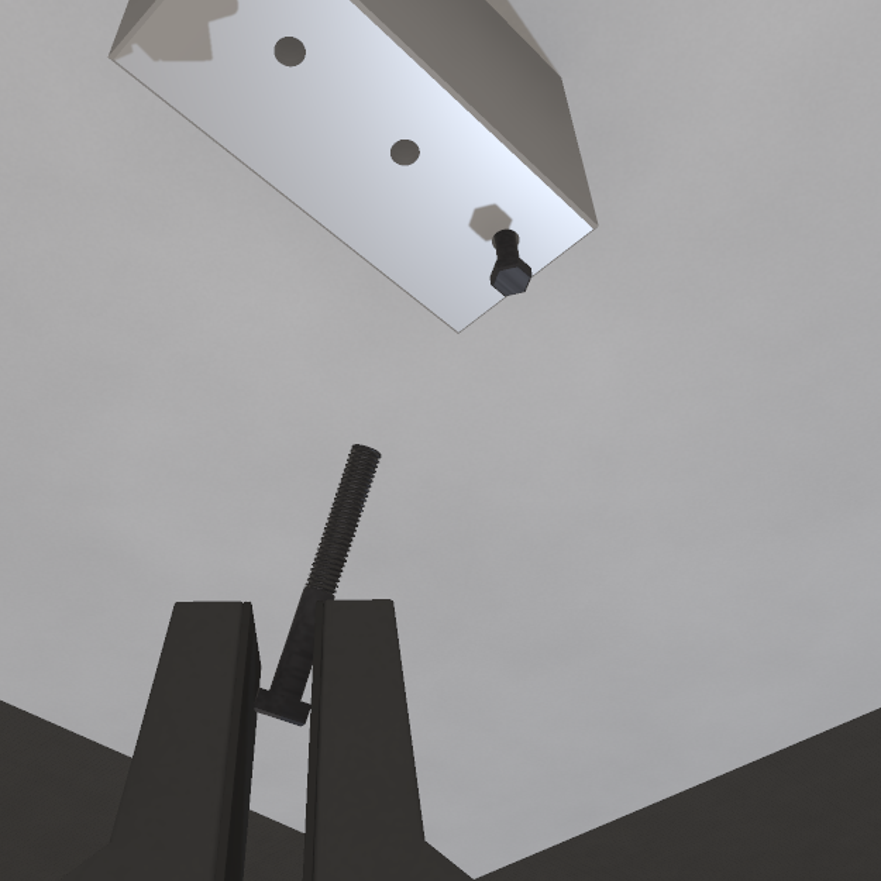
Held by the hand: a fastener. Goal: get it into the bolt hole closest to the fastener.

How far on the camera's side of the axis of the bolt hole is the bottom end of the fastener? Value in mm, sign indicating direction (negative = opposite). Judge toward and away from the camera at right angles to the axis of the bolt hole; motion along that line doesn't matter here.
-0.6

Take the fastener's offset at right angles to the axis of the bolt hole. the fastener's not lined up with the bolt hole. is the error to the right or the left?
to the left

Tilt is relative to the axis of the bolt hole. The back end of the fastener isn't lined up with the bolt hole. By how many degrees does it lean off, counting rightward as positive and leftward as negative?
-18.4°

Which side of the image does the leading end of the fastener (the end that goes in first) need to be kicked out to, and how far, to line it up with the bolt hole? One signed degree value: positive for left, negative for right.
18.4°

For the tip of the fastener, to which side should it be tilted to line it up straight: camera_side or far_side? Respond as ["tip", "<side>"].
["tip", "far_side"]
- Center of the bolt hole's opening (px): (404,152)
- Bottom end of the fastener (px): (366,449)
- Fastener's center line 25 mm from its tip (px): (278,716)
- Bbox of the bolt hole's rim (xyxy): [390, 139, 419, 165]
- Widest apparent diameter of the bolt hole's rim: 30 px
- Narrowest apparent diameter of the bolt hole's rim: 26 px
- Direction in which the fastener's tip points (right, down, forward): [0.30, -0.92, 0.26]
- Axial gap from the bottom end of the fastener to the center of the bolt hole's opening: 51.7 mm
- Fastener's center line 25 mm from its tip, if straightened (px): (365,682)
